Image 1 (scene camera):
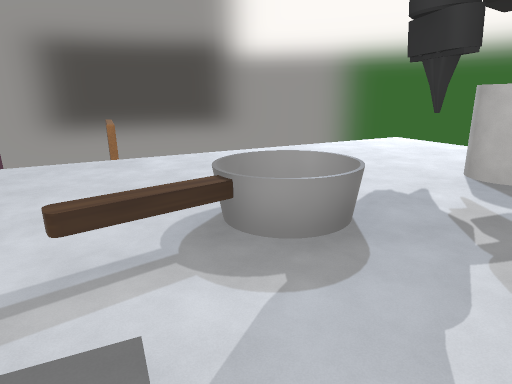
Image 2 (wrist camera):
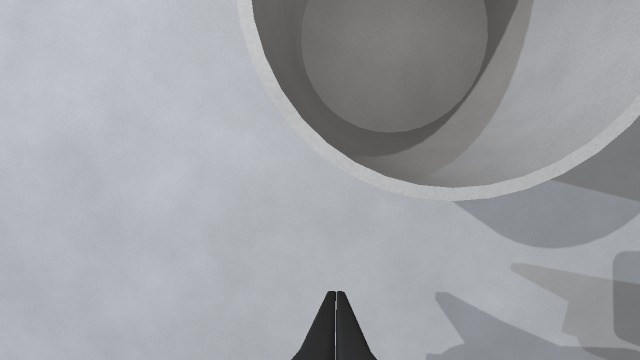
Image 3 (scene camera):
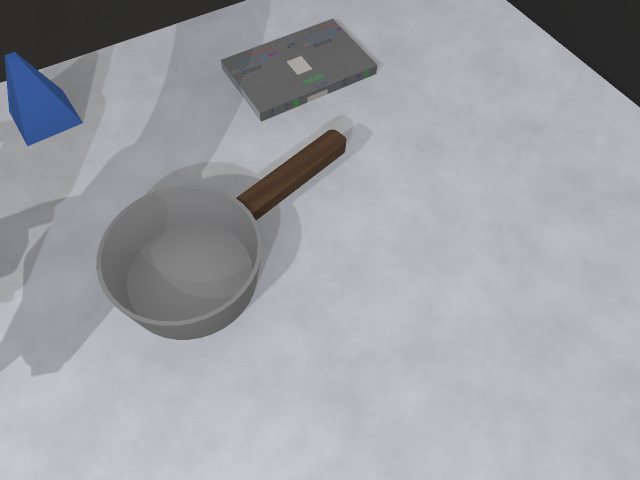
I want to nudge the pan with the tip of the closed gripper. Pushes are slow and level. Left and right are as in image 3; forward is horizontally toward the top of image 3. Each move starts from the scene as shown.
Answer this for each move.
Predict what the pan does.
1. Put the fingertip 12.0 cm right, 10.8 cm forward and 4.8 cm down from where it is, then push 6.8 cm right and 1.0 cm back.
It slides, and turns counterclockwise by about 30° (seen from above).
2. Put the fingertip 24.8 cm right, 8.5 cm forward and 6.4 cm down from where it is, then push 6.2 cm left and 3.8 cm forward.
It slides, and turns clockwise by about 20° (seen from above).
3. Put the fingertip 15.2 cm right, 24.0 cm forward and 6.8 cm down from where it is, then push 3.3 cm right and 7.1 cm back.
It slides along with almost no turn.
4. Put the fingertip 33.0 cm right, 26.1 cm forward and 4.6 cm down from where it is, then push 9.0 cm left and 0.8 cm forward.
It slides, and turns counterclockwise by about 20° (seen from above).
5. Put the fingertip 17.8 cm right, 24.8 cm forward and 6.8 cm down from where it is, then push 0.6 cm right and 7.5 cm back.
It slides along with almost no turn.
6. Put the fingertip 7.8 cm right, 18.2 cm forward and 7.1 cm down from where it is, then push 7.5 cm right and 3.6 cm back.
It slides, and turns counterclockwise by about 25° (seen from above).
